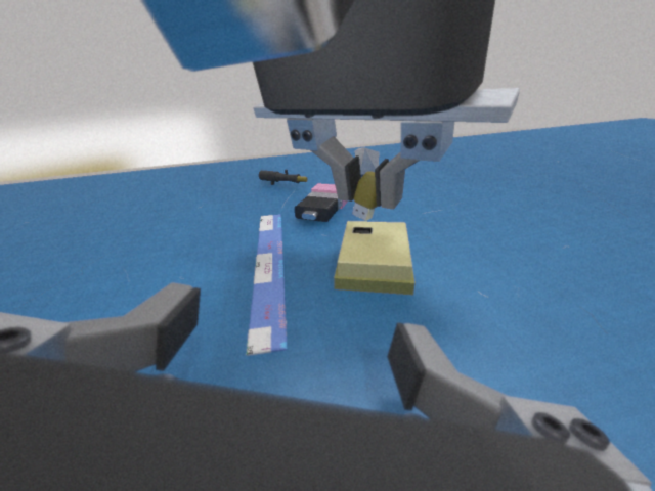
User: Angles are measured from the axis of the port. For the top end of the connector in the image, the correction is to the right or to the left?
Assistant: left
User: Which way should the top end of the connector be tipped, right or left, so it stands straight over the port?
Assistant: It should be tipped left.
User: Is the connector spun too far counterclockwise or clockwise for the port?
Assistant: Clockwise
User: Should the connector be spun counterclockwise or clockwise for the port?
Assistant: Counterclockwise
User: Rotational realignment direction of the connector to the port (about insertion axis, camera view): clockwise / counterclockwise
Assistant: counterclockwise
